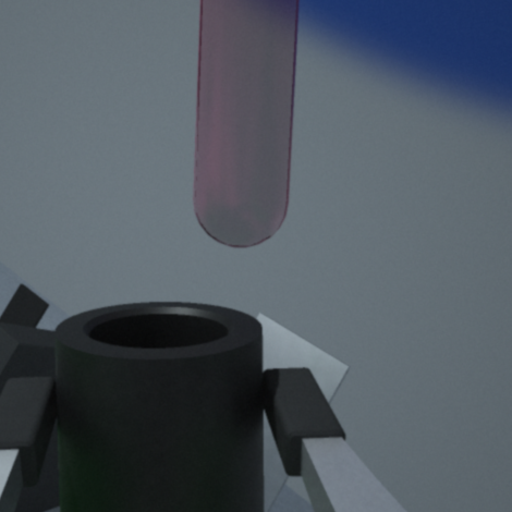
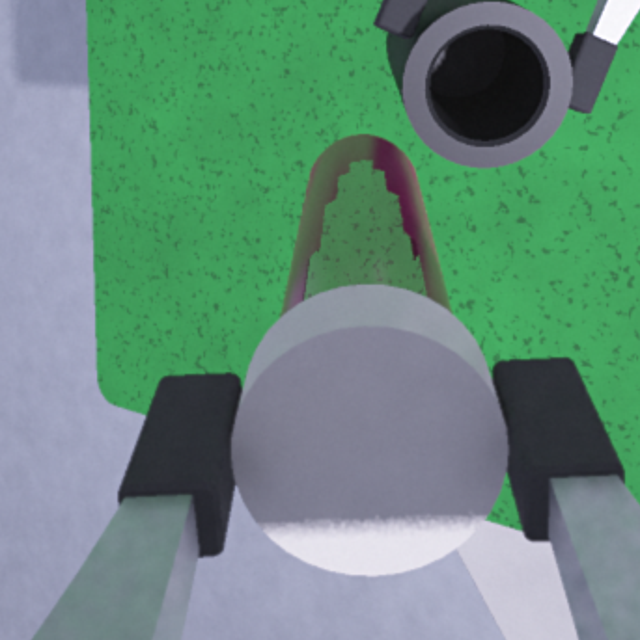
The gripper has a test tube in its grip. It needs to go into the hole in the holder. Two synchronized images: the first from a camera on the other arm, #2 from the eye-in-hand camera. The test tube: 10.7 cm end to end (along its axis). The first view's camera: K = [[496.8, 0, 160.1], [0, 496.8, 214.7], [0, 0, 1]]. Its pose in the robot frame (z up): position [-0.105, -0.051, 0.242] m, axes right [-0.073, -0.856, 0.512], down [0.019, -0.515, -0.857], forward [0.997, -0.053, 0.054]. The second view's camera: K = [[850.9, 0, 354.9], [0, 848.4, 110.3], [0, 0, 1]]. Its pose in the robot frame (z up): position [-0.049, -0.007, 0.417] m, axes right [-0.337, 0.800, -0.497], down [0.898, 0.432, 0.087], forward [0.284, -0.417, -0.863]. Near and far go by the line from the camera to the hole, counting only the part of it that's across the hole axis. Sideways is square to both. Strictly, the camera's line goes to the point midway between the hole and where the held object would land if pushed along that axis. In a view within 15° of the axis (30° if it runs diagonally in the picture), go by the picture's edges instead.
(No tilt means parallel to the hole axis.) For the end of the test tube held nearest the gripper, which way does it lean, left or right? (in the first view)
right

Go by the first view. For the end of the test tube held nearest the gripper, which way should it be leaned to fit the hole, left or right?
left

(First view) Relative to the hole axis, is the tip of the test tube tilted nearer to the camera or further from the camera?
Further

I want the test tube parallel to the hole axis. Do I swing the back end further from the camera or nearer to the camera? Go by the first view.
Further

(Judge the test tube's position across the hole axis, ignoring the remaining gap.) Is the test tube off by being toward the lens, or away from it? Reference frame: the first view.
Away from the lens, 30 mm.

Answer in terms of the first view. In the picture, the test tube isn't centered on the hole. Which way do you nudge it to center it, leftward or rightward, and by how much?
Leftward, 18 mm

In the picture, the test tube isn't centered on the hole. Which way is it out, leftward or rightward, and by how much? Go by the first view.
Rightward, 18 mm

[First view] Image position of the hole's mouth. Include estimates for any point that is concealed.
[158, 324]

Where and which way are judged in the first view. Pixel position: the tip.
[238, 246]

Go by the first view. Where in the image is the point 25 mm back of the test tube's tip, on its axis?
[242, 146]

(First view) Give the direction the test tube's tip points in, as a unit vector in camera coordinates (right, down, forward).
[-0.03, 1.00, 0.08]

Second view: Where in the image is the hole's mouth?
[487, 87]

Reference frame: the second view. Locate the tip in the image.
[362, 174]

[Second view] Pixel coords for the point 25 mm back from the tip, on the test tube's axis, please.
[363, 208]

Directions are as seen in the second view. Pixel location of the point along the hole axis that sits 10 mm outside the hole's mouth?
[495, 96]

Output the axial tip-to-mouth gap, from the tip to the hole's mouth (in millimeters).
12 mm

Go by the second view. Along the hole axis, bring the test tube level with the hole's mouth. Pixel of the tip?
[360, 159]

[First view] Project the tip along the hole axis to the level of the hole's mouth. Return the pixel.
[238, 293]

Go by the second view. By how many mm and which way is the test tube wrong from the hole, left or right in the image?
34 mm left

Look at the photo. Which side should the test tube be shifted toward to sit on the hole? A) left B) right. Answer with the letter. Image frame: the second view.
B

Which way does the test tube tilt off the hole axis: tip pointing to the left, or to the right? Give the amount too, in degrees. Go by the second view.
Right, 1°

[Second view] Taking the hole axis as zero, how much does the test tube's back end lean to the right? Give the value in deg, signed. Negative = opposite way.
-1
